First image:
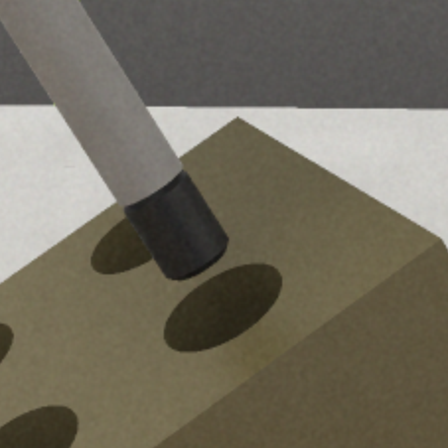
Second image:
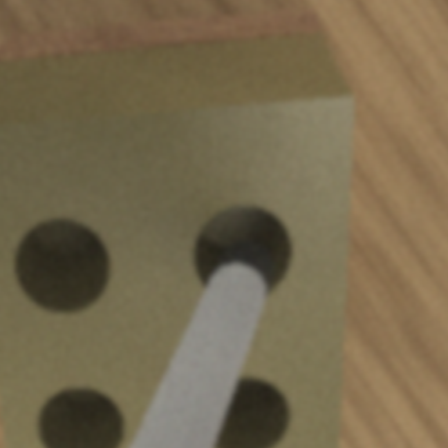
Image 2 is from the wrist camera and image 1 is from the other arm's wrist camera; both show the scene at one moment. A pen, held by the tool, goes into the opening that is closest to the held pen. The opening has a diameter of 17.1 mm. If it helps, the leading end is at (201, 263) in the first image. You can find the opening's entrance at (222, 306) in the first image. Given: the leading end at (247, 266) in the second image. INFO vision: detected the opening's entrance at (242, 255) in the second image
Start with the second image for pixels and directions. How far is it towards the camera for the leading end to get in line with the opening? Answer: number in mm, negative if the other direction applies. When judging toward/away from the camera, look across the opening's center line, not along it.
0

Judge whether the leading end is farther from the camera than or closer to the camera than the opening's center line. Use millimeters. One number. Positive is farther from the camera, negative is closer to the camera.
0

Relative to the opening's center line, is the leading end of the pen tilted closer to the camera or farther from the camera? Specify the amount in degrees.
Farther, 2 degrees

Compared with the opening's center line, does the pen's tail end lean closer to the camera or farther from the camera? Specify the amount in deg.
Closer, 2 degrees

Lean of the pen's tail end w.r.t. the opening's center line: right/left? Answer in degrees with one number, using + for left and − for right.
11

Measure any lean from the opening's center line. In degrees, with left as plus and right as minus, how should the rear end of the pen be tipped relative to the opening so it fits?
-11°

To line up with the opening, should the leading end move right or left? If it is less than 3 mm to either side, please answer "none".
none

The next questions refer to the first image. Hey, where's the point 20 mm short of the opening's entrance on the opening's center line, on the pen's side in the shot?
(145, 184)

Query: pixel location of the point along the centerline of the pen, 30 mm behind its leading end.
(74, 64)

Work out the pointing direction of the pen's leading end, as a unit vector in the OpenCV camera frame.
[0.53, 0.83, 0.14]

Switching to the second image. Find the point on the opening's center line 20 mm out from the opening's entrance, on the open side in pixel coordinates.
(248, 300)

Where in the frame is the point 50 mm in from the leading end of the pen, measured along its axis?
(191, 401)

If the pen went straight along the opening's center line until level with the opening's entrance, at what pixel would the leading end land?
(245, 251)

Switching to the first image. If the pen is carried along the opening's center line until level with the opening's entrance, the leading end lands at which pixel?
(227, 306)

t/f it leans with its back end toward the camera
false

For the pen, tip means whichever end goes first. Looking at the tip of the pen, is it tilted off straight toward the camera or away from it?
Toward
